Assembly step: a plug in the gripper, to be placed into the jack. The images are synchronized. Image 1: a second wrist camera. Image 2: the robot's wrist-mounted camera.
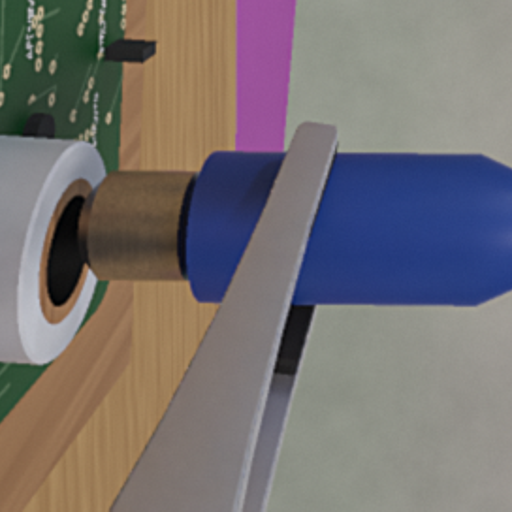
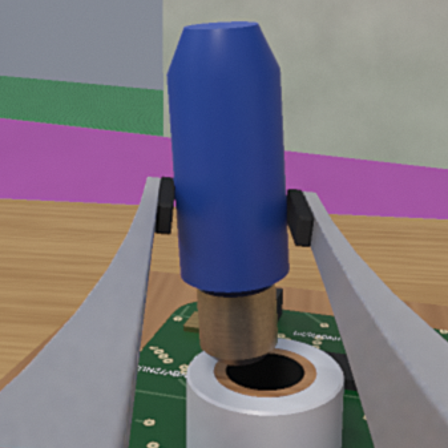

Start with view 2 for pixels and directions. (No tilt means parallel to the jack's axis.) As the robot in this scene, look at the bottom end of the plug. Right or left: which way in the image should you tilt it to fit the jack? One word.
left

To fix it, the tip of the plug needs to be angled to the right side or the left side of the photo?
It needs to be angled to the left side.

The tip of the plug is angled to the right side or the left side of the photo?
It is angled to the right side.

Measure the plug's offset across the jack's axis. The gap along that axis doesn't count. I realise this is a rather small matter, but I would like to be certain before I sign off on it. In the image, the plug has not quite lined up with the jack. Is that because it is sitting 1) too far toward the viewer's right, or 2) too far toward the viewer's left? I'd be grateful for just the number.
2
